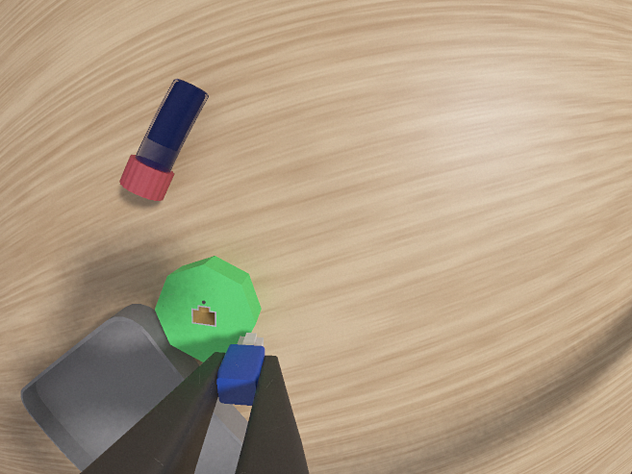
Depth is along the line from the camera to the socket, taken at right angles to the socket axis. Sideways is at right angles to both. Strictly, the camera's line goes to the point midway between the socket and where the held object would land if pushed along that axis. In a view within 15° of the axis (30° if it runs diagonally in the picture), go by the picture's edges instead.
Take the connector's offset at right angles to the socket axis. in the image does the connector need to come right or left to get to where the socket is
left
